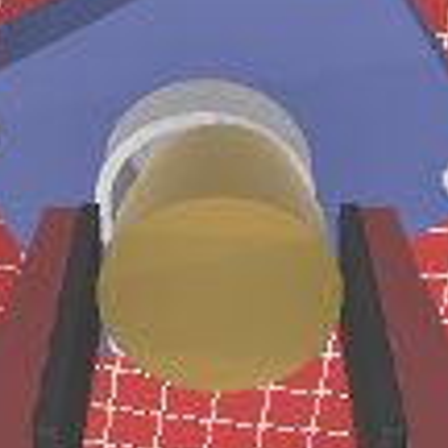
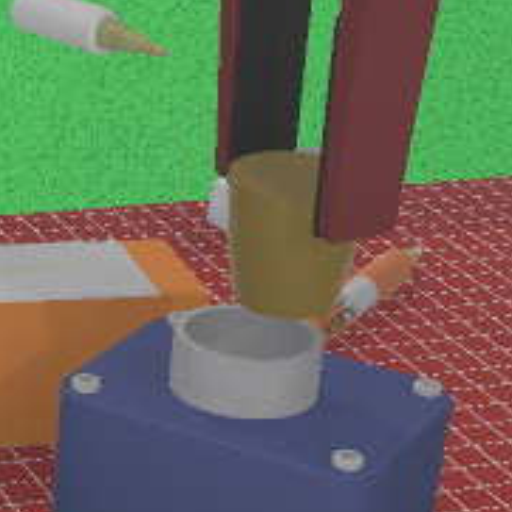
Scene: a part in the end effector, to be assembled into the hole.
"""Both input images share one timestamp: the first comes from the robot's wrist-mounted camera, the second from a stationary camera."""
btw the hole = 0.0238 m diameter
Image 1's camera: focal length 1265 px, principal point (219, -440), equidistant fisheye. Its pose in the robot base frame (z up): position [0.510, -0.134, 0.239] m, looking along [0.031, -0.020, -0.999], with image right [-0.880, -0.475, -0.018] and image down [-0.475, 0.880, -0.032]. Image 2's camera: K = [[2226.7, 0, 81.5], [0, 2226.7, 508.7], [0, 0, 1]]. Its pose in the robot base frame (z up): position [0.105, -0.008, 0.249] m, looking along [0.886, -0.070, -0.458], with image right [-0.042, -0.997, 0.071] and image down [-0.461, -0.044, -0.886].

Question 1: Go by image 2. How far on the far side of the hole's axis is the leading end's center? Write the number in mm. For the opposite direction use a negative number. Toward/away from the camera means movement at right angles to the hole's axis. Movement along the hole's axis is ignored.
2
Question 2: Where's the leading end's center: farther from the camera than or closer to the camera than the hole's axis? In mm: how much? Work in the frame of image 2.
Farther, 2 mm
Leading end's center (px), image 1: (219, 193)
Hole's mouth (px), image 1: (204, 209)
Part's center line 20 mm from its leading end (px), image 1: (219, 281)
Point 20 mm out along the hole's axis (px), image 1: (199, 290)
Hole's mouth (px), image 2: (249, 333)
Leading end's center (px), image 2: (285, 297)
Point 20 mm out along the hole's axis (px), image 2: (260, 229)
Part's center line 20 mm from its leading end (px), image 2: (296, 194)
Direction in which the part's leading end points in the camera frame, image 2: [-0.05, 0.87, 0.49]
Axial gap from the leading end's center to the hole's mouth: 7 mm
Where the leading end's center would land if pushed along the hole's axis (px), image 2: (281, 332)
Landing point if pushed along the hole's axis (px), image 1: (220, 169)
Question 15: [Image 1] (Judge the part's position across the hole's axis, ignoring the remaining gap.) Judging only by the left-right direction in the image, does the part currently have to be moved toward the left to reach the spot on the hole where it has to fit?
Yes
